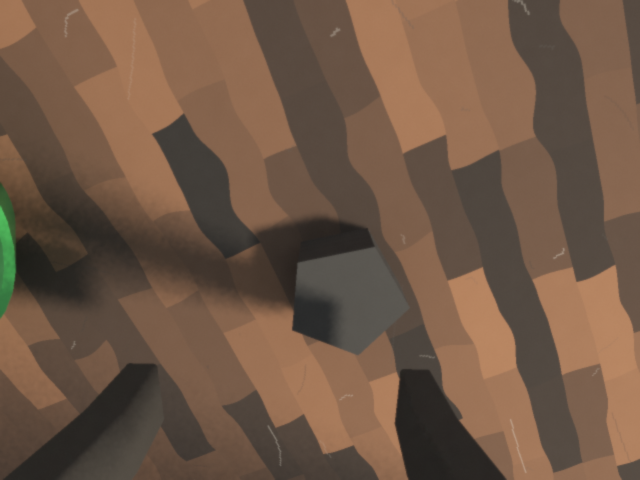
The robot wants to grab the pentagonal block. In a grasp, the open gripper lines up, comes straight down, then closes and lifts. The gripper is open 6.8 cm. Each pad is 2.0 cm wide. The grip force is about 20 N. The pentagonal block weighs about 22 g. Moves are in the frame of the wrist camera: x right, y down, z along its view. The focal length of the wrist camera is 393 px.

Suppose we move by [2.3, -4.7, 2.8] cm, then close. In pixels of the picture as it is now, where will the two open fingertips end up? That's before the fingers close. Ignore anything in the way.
[257, 230] and [446, 234]

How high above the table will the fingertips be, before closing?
0.9 cm

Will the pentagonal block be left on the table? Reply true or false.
false
